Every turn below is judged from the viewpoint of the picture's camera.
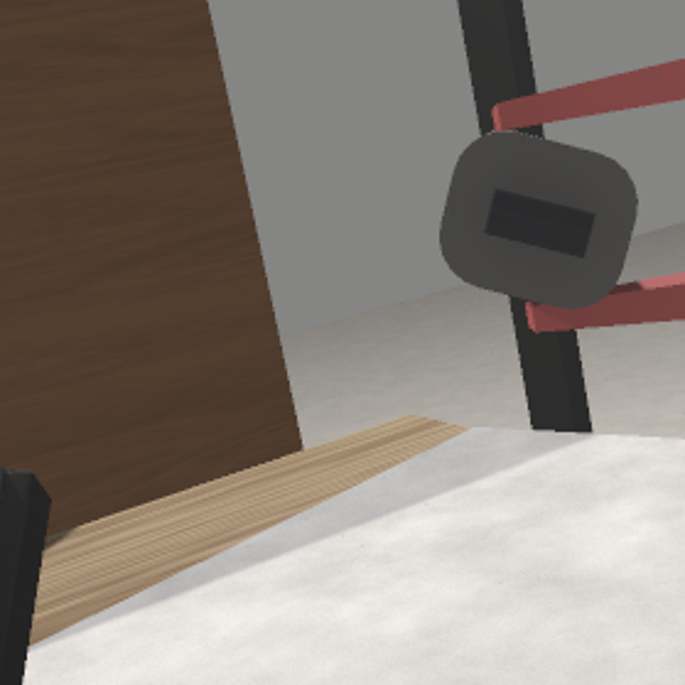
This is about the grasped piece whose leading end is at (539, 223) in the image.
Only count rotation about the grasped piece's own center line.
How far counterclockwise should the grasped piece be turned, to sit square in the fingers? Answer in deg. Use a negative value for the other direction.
+24
